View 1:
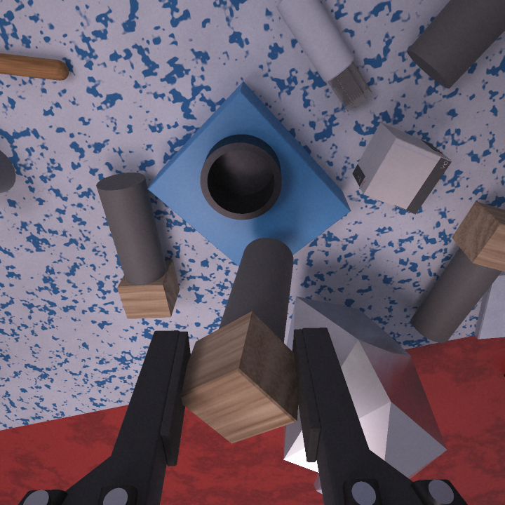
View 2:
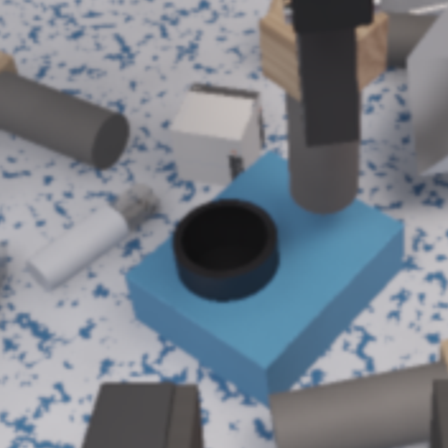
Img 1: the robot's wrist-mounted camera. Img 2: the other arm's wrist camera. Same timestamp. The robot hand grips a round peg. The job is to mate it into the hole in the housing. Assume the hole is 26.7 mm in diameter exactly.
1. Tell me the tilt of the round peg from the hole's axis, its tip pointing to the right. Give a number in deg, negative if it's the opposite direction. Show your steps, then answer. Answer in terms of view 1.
Tip at (268, 259)
50 mm back along its center line: (248, 346)
If it were straight, that would be at (268, 345)
The difference has a component of 19.6 px to the left
At about 3.13 px/mm, that's 19.6 / 3.13 = 6.3 mm
Its back end leans asin(6.3 / 50) = 7° that way, so its tip points to the right
=> +7
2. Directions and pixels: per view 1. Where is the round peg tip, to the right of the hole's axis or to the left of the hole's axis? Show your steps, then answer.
Tip at (268, 259), hole at (240, 183)
Gap along the axis ≈ 5.3 mm
Pushed straight in, it lands at (268, 252)
Its miss has a component of 30.8 px to the right
Scale that way ≈ 2.39 px/mm
Offset = 30.8 / 2.39 = 12.9 mm
=> Right
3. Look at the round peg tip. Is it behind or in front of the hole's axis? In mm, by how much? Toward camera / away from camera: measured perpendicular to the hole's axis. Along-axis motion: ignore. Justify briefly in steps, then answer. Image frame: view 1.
View 1: tip at (268, 259), hole at (240, 183)
View 2: tip at (324, 185), hole at (224, 237)
Let g be the gap along the axis, d the offset away from view 1's camera, and s the offset to the right in view 1
s ≈ 12.9 mm
In view 1 it looks 29.9 mm out along the axis: 0.38 g + 0.92 d - 0.1 s = 29.9
In view 2 it looks 11.0 mm out along the axis: 0.66 g - 0.07 d + 0.75 s = 11.0
Solving: g = 5.4 mm, d = 31.7 mm
=> 31.7 mm behind
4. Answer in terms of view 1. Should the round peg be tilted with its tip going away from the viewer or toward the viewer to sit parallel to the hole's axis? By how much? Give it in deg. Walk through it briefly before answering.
Tip at (268, 259)
50 mm back along its center line: (248, 346)
If it were straight, that would be at (268, 345)
The difference has a component of 2.5 px away from the viewer
At about 2.24 px/mm, that's 2.5 / 2.24 = 1.1 mm
Its back end leans asin(1.1 / 50) = 1° that way, so its tip points toward the viewer
=> 1 deg away
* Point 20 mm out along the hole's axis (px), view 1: (237, 205)
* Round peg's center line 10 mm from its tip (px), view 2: (323, 166)
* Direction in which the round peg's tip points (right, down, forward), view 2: [-0.02, 0.61, 0.79]
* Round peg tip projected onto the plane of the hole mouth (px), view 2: (324, 197)
